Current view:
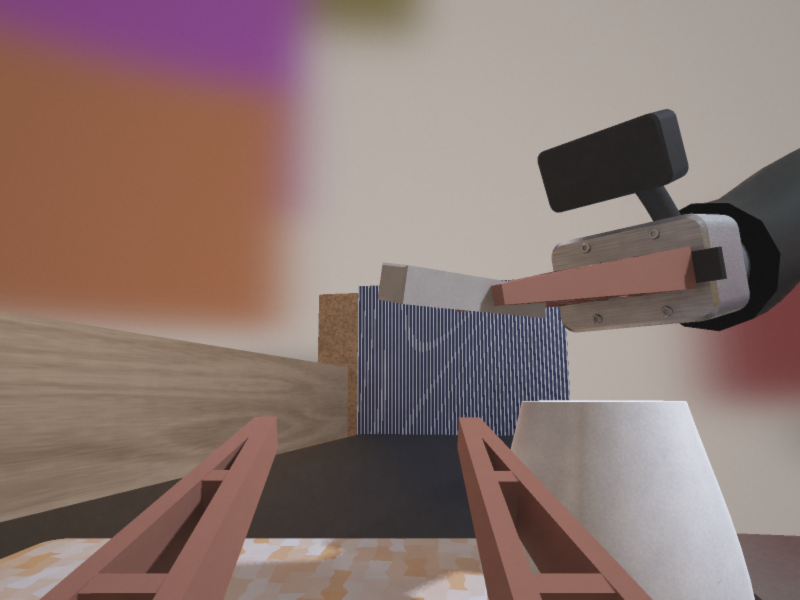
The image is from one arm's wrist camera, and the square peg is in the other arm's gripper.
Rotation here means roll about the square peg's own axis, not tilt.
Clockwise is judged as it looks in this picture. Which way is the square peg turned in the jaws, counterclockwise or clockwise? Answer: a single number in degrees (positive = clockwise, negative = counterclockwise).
14

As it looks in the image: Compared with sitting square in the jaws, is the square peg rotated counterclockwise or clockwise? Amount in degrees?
Clockwise, 14°

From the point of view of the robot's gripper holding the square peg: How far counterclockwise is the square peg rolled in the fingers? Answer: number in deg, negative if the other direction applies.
14
